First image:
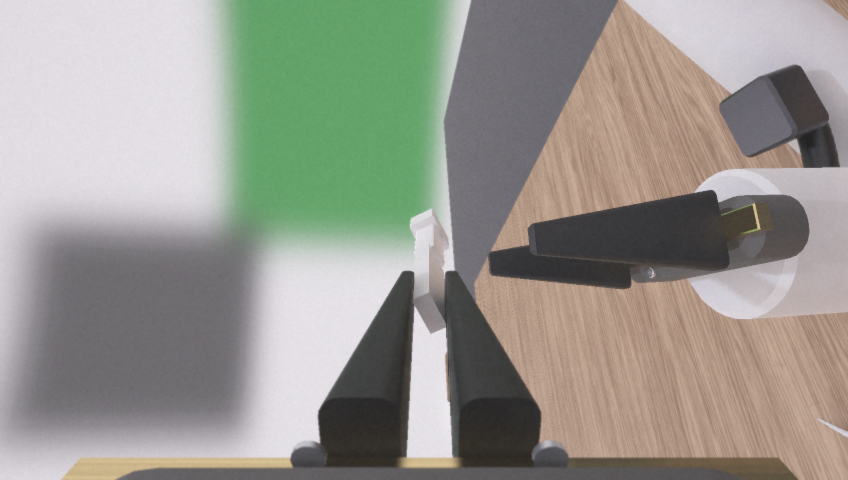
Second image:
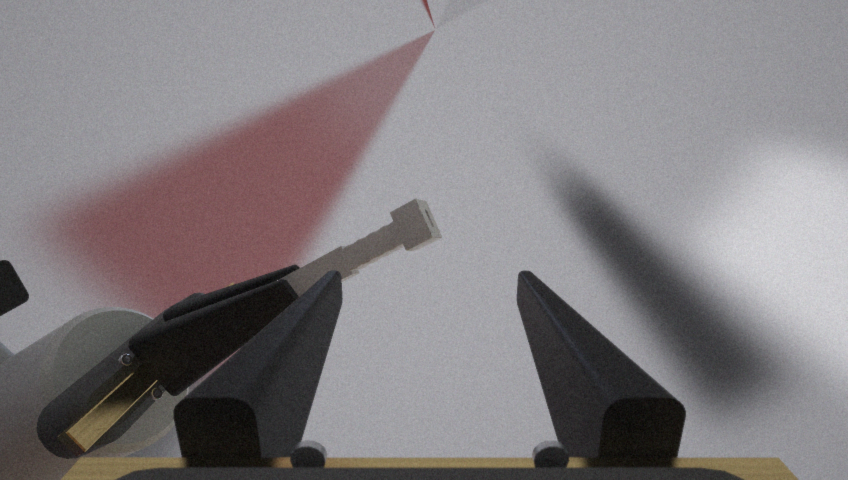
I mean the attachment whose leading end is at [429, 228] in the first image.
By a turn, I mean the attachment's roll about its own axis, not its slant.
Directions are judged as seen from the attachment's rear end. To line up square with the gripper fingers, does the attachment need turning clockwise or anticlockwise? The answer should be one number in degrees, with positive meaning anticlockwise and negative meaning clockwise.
-26
